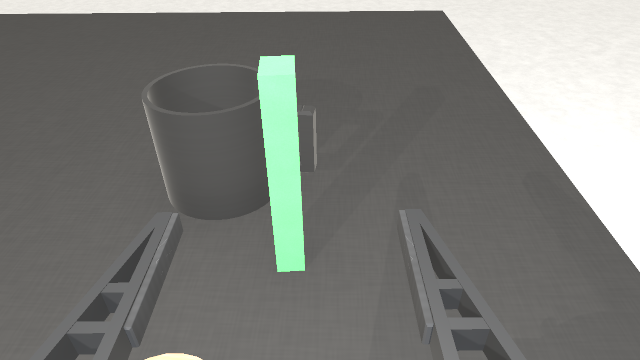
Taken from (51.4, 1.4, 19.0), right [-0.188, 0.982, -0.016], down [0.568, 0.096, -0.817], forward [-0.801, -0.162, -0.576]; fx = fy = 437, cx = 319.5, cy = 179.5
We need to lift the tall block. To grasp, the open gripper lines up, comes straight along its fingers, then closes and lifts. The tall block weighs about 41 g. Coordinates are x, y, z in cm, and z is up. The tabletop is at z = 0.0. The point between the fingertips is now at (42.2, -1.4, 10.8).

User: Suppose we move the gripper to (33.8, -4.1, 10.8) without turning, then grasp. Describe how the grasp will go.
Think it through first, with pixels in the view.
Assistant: Open fingertips: (208, 95) and (346, 93)
Their height above the table: 10.8 cm
Way in: clear.
The fingers overlap it by 0.7 cm from their tips.
Width at the pads: 1.5 cm
Once gripped, the pads press on it head-on.
Weight: about 41 g
Center of mass: (285, 175)
The pads can hold that.
Answer: It's held firmly, and lifts cleanly.
